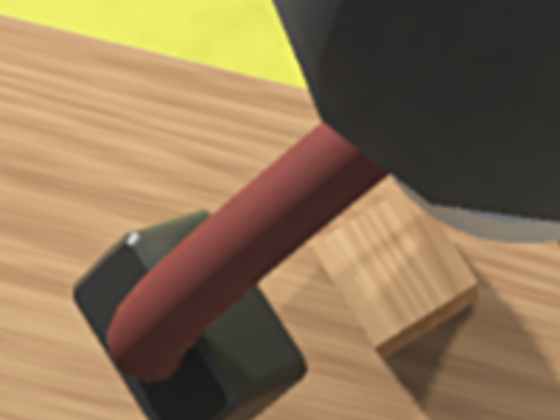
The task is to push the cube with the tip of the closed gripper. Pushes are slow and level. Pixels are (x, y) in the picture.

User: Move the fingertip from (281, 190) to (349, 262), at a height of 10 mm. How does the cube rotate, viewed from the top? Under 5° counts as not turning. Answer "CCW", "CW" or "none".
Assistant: CCW
